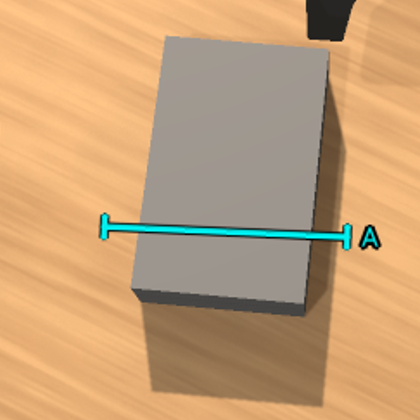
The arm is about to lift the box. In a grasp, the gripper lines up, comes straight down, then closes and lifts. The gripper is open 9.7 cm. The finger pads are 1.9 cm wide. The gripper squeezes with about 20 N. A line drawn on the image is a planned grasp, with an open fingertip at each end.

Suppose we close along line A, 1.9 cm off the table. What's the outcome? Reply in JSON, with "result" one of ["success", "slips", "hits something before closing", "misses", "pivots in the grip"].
{"result": "success"}
